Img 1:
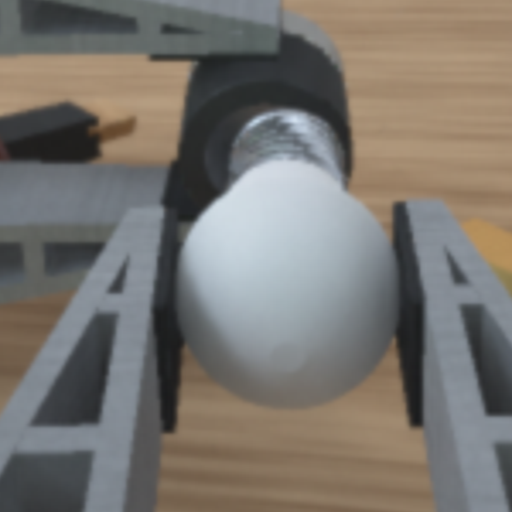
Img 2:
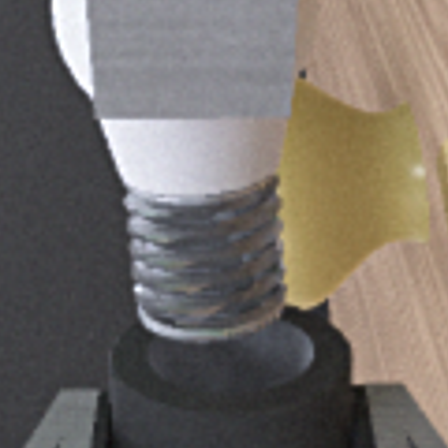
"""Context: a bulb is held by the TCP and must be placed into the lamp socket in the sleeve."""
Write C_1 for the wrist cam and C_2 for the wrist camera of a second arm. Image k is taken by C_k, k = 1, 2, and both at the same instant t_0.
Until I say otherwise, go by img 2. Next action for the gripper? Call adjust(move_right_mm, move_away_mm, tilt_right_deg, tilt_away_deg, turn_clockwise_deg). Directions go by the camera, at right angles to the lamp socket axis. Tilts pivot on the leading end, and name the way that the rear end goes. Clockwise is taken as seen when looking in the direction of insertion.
adjust(1.8, -3.3, 3, 0, 0)
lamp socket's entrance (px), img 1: (265, 159)
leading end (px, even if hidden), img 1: (287, 159)
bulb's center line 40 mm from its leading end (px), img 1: (287, 315)
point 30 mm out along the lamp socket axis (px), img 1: (263, 275)
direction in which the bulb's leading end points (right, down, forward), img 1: [0.04, -0.30, 0.95]
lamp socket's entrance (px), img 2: (230, 350)
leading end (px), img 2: (212, 308)
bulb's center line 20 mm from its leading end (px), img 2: (197, 138)
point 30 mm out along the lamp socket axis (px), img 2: (222, 87)
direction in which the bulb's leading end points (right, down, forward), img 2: [0.08, 0.94, 0.32]
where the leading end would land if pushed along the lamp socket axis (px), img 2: (213, 336)
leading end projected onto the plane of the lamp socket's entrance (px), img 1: (286, 147)
